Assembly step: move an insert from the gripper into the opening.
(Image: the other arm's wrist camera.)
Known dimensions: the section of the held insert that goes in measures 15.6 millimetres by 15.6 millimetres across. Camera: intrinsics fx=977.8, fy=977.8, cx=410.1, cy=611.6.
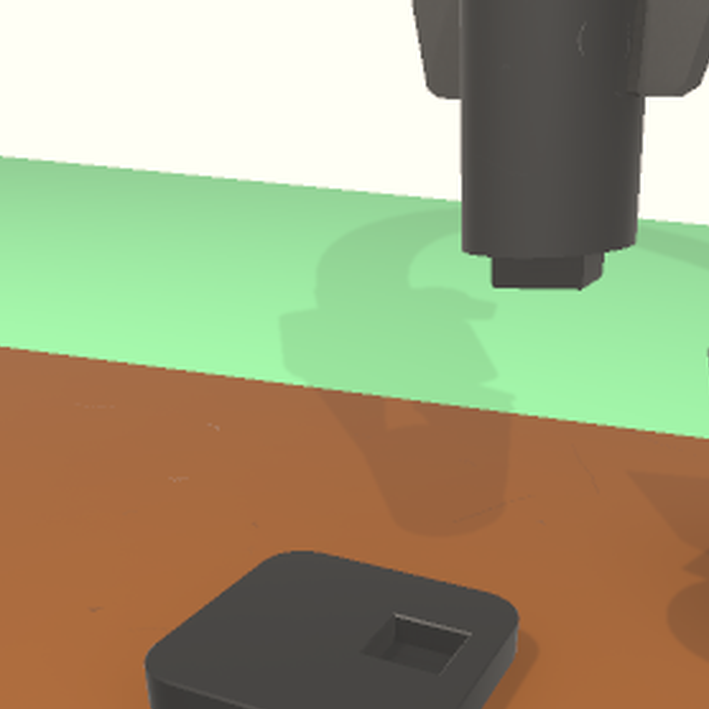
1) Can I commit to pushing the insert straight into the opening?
Not yet. Tilt the insert's back end 5 degrees right and 3 degrees closer to the camera, pivoting on its lower end. Move the insert 18.8 mm left and 14.2 mm closer to the camera. Then push it straight in.
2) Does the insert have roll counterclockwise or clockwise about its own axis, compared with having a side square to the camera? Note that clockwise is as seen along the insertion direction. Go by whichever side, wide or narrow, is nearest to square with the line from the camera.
clockwise
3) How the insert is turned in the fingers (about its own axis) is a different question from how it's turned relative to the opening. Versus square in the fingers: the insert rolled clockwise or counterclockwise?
counterclockwise
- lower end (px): (548, 283)
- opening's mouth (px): (416, 642)
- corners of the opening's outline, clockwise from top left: (395, 614), (469, 633), (438, 673), (360, 652)
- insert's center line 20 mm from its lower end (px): (551, 155)
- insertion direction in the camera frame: [-0.04, 0.87, 0.50]
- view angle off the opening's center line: 58 degrees
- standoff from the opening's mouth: 65.9 mm
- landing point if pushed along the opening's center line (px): (512, 614)
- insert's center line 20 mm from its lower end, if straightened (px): (561, 155)
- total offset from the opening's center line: 23.5 mm
